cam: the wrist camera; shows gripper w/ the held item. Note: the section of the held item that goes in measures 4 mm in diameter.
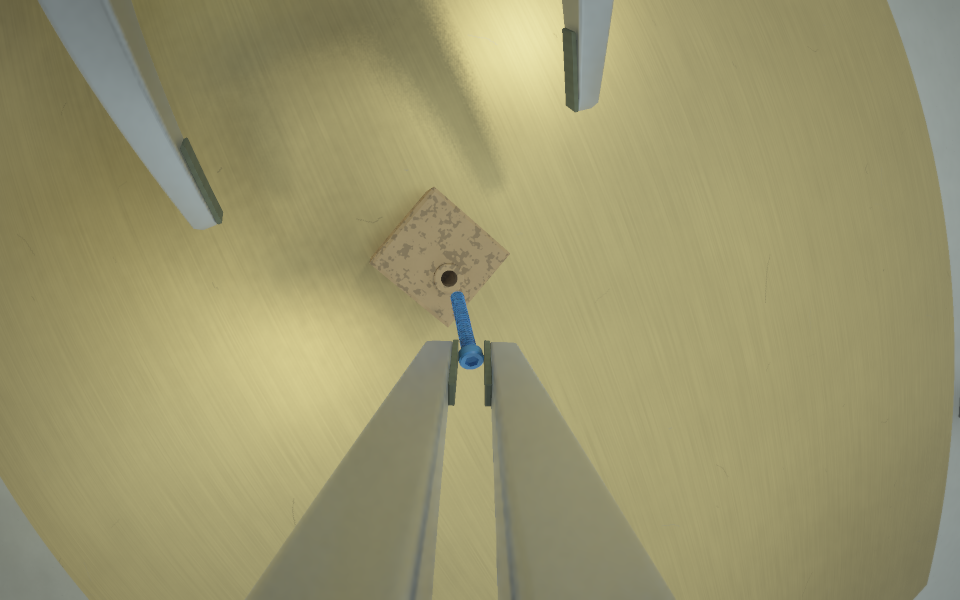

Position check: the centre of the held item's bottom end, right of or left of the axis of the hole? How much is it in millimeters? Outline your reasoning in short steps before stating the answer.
Tip at x=457, y=296, hole at x=449, y=278
Gap along the axis ≈ 13.6 mm
Pushed straight in, it lands at x=450, y=289
Its miss has a component of 1.2 px right
Scale that way ≈ 3.21 px/mm
Offset = 1.2 / 3.21 = 0.4 mm
Answer: right, 0.4 mm

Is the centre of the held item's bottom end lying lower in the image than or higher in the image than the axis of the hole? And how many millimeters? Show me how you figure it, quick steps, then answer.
Tip at x=457, y=296, hole at x=449, y=278
Gap along the axis ≈ 13.6 mm
Pushed straight in, it lands at x=450, y=289
Its miss has a component of 11.3 px down in the image
Scale that way ≈ 3.21 px/mm
Offset = 11.3 / 3.21 = 3.5 mm
Answer: lower, 3.5 mm

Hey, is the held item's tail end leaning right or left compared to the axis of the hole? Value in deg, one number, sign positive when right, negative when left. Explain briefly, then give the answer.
Tip at x=457, y=296
20 mm back along its center line: x=467, y=342
If it were straight, that would be at x=469, y=308
The difference has a component of 0.5 px left
At about 3.96 px/mm, that's 0.5 / 3.96 = 0.1 mm
Its tail end leans asin(0.1 / 20) = 0° that way
Answer: 0

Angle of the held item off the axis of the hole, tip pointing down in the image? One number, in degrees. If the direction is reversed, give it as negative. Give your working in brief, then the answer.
Tip at x=457, y=296
20 mm back along its center line: x=467, y=342
If it were straight, that would be at x=469, y=308
The difference has a component of 35.9 px down in the image
At about 3.93 px/mm, that's 35.9 / 3.93 = 9.1 mm
Its tail end leans asin(9.1 / 20) = 27° that way, so its tip points up in the image
Answer: -27

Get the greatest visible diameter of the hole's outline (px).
17 px

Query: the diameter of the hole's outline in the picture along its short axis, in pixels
16 px

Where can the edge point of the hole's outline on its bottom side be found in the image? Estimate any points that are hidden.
x=449, y=286

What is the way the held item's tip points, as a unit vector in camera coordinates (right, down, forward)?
[-0.17, -0.59, 0.79]

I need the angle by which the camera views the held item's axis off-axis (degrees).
37°

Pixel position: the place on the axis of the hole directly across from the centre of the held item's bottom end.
x=455, y=284

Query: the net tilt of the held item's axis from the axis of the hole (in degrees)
27°
